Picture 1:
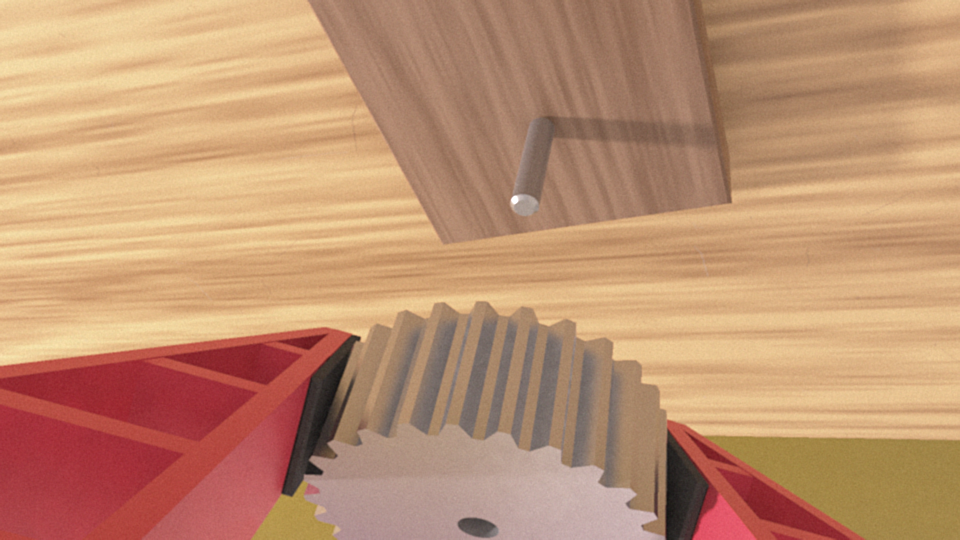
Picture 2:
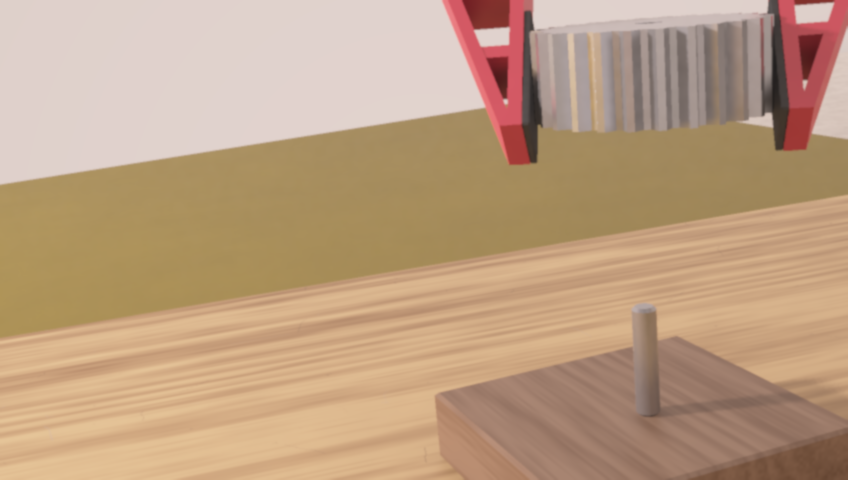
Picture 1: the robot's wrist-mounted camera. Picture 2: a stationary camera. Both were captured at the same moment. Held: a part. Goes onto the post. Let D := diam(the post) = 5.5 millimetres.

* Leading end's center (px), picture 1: (500, 411)
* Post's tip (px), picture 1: (524, 208)
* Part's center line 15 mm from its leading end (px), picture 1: (483, 500)
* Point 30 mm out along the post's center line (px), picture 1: (496, 331)
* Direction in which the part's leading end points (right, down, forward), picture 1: [0.18, -0.71, 0.69]
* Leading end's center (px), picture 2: (652, 114)
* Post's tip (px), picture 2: (643, 306)
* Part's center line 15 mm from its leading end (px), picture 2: (649, 42)
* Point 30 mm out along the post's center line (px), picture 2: (638, 174)
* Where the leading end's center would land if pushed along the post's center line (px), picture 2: (659, 308)
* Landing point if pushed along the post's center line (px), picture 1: (539, 220)
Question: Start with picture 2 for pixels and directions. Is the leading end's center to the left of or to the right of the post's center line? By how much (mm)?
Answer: Right, 3.5 mm
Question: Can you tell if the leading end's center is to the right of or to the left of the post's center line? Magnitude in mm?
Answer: Right, 3.5 mm
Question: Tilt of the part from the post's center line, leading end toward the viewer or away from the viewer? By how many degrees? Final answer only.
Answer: Toward, 2°
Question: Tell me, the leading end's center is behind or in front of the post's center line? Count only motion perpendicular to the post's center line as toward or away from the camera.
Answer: In front
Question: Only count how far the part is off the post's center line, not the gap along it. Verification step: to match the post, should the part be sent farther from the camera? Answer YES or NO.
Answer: YES
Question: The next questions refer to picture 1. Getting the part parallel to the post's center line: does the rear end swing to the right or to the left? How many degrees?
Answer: 0°
